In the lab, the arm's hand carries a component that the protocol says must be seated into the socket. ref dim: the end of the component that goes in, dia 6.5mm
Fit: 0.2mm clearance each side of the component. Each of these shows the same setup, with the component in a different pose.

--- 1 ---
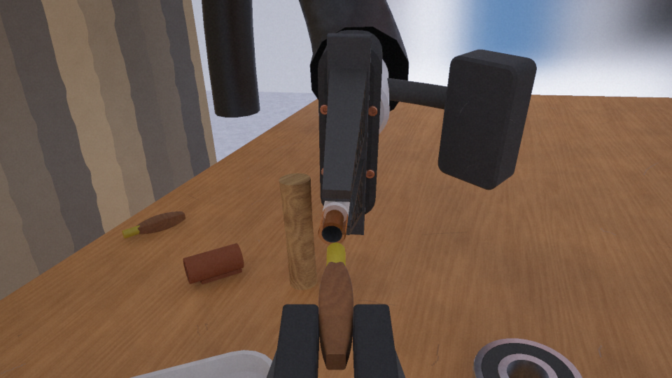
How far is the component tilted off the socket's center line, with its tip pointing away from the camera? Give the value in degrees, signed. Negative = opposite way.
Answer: 1
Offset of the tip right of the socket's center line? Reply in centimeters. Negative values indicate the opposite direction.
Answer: 0.2
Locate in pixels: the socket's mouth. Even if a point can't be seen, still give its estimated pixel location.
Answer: (331, 234)

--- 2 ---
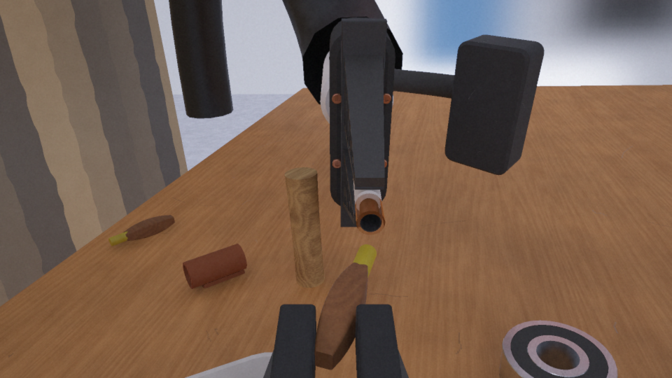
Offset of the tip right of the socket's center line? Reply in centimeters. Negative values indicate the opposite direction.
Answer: -0.2
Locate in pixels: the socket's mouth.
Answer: (370, 223)

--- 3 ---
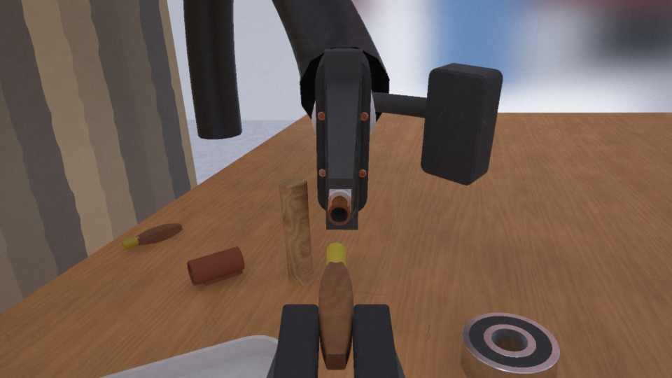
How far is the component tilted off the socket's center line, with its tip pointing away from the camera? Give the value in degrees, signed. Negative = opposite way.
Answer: -3
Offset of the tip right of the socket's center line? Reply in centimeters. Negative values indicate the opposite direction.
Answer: -0.1
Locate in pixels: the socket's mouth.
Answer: (339, 215)

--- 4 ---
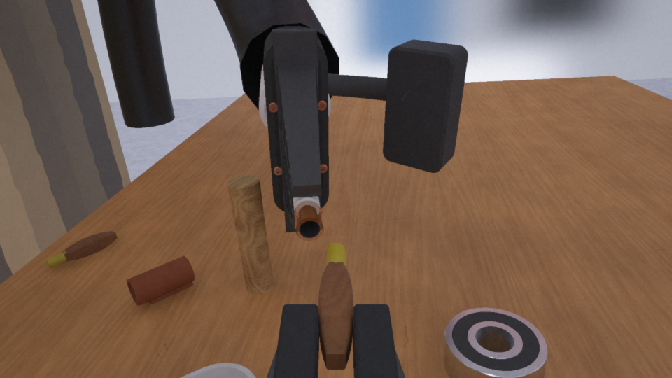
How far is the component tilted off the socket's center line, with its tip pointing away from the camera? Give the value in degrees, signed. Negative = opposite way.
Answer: 1
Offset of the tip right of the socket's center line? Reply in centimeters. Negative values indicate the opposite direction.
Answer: 0.8
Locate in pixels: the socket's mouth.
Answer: (309, 229)

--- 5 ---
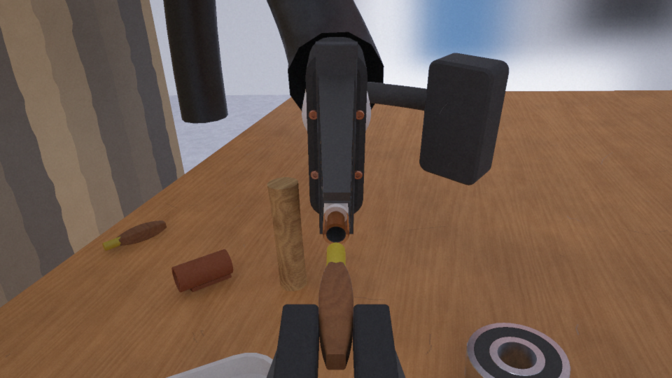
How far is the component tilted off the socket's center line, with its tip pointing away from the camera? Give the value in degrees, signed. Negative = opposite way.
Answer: 0
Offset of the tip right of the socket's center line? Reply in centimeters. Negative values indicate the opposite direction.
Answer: 0.0
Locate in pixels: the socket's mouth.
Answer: (335, 234)

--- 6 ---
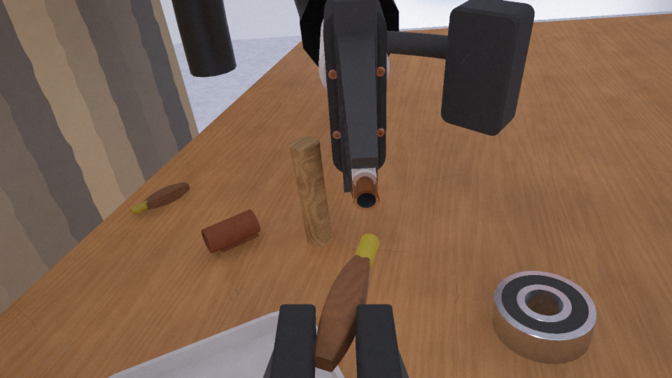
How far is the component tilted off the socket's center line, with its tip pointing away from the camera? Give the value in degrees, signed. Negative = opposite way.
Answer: 0
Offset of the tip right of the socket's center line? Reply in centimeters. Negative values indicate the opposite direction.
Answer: 0.0
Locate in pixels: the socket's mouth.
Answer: (366, 200)

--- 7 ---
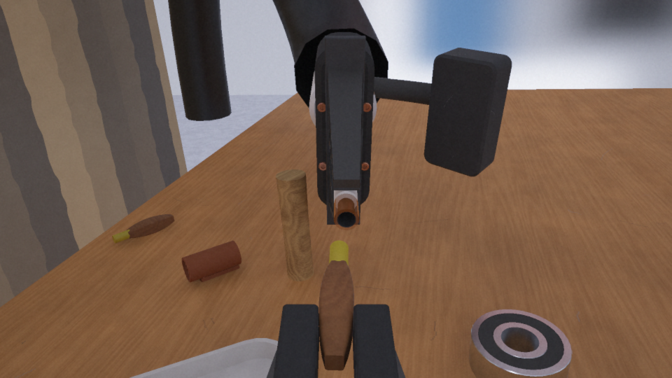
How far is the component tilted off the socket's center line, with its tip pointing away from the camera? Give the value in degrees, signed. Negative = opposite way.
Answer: -2
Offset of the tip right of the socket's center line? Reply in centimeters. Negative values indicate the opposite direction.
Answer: -0.3
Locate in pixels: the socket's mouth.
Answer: (346, 219)

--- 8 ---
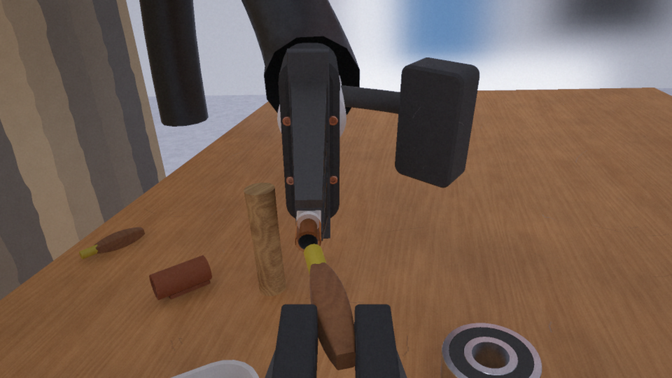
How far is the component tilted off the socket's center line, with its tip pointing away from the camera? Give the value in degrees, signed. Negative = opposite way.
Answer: 1
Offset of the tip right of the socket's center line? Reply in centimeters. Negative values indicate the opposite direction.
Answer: 0.2
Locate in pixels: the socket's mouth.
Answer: (308, 242)
